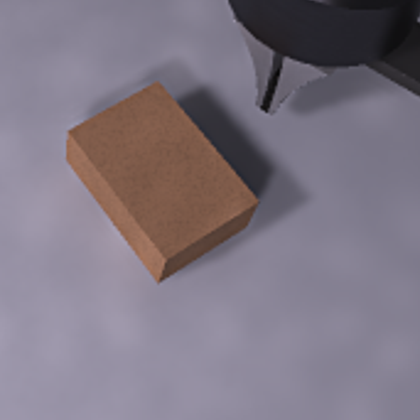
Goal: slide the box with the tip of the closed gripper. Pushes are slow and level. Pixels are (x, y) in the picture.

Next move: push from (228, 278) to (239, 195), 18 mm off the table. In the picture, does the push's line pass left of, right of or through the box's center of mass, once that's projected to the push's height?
Right of it

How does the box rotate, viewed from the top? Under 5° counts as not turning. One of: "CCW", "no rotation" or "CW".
CCW
